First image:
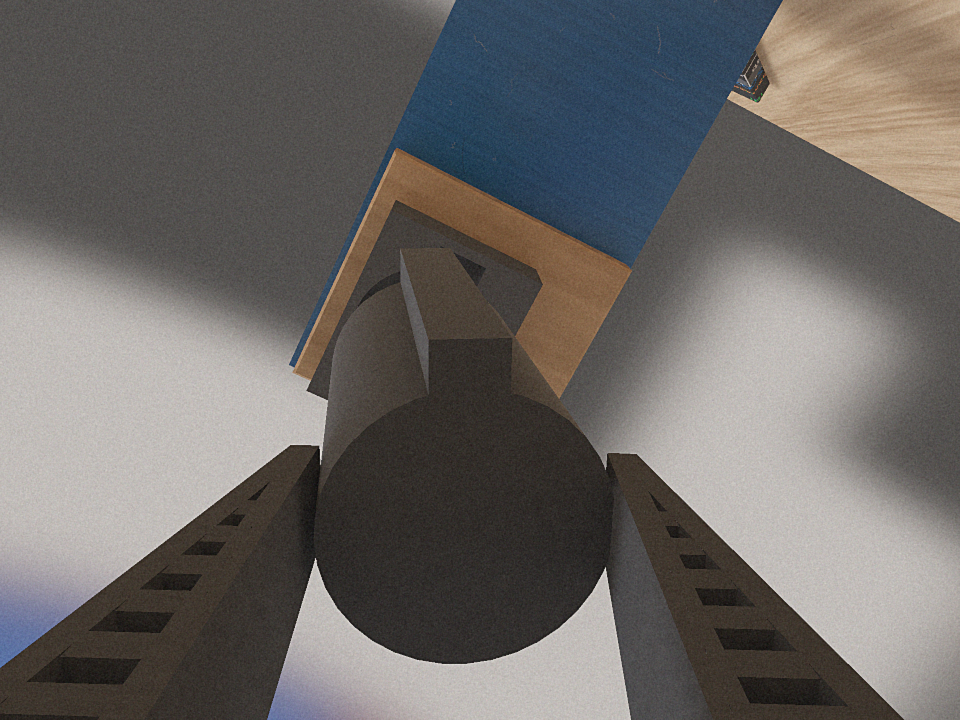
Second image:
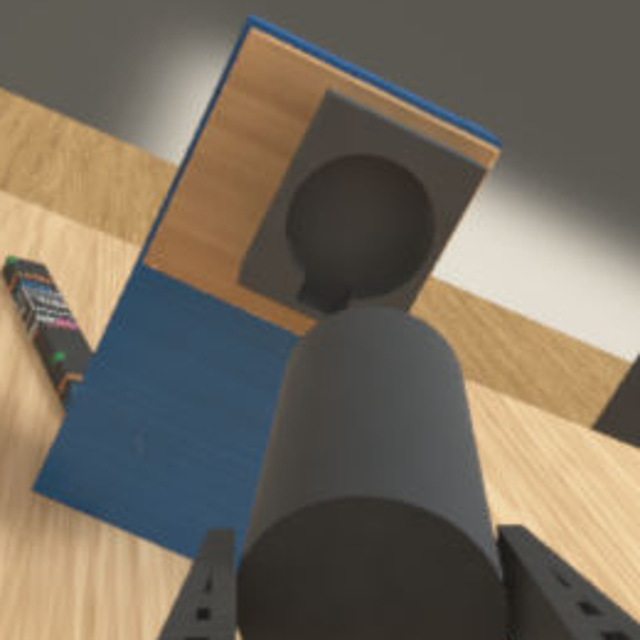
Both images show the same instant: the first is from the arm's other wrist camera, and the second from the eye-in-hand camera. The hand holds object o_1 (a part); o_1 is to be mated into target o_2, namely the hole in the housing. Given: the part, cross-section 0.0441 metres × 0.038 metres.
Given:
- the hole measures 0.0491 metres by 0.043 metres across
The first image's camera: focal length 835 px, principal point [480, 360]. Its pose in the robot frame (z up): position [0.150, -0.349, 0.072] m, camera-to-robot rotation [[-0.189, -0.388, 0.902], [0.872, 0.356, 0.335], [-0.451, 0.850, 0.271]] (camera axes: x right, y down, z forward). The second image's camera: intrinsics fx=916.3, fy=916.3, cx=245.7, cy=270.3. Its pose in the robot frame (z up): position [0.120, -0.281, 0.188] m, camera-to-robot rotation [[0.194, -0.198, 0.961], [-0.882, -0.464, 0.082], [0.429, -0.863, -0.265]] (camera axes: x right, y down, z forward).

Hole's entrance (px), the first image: [422, 338]
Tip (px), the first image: [425, 369]
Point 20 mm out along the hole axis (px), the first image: [420, 359]
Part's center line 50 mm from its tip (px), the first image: [450, 466]
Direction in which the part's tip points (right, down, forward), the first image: [-0.14, -0.28, 0.95]
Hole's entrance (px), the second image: [359, 228]
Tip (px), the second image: [372, 390]
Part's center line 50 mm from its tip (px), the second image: [369, 527]
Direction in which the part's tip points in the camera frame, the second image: [0.14, -0.32, 0.94]
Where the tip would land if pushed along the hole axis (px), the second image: [347, 284]
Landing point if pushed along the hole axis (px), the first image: [433, 283]
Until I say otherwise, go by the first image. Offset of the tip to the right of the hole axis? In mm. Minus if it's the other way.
1.5
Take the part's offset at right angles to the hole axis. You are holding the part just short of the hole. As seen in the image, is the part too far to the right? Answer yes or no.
Yes
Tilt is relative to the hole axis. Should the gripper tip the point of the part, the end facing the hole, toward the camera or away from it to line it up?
Toward the camera
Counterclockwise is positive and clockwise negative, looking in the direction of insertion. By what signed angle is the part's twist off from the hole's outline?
+26°
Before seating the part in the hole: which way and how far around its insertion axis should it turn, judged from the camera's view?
clockwise 26°
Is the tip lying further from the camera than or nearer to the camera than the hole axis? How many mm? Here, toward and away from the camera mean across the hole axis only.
Nearer, 17.1 mm
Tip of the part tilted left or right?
Left
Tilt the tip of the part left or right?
Right
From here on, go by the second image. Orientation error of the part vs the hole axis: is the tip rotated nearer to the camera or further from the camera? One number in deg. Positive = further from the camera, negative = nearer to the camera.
-1
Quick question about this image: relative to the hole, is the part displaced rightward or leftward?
It's displaced leftward.
